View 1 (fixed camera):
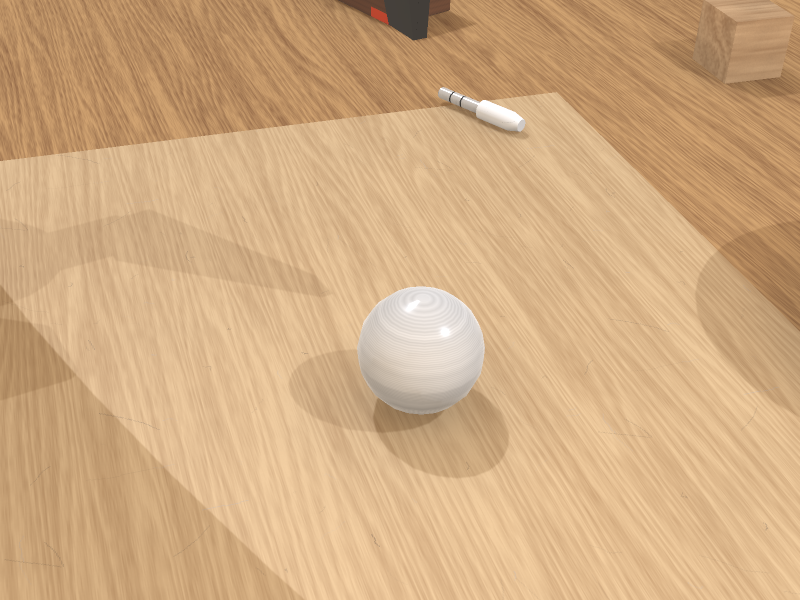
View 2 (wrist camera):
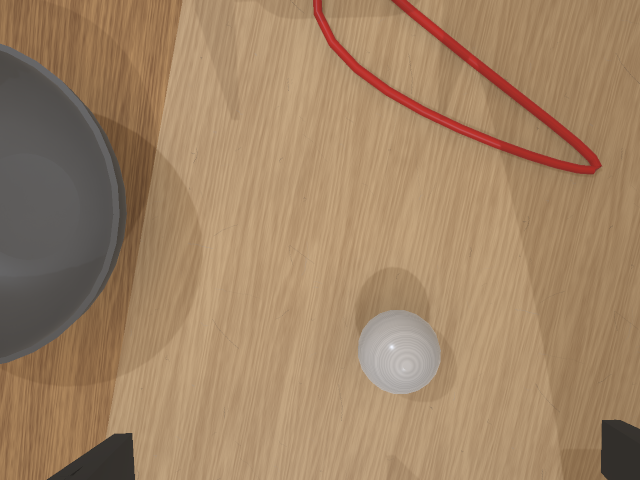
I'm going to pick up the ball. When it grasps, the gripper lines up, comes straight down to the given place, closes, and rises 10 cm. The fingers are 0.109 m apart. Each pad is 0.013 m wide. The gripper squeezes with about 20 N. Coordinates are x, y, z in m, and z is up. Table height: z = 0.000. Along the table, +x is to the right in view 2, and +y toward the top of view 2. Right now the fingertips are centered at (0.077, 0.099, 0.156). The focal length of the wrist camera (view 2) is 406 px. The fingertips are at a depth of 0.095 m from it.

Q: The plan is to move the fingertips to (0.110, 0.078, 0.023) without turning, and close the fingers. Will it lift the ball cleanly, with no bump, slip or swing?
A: Yes

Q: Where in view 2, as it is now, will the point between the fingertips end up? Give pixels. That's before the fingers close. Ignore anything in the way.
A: (398, 349)

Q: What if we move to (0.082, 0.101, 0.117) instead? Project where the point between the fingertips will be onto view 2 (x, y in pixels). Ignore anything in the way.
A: (369, 377)

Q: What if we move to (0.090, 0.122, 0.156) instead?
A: (425, 356)
